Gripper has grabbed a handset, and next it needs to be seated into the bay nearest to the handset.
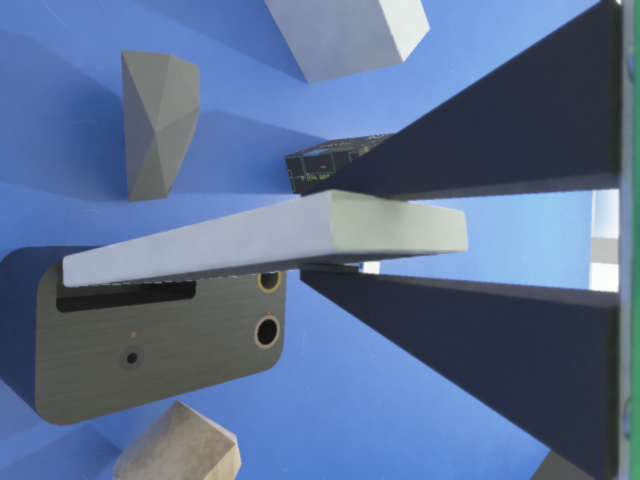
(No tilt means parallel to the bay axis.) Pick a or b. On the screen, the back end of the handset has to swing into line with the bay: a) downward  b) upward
a

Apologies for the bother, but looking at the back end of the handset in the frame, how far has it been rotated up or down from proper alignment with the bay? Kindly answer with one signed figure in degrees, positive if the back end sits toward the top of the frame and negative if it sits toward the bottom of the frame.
+10°

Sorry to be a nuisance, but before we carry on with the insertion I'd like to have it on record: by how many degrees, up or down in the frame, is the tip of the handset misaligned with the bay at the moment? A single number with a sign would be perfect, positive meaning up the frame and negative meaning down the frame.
-10°

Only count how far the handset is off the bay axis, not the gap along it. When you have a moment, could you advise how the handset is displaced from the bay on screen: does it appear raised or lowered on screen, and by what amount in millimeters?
Raised, 7.1 mm

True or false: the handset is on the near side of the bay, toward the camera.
True

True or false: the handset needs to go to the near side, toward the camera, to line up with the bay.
False

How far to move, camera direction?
3.4 mm away from the camera.
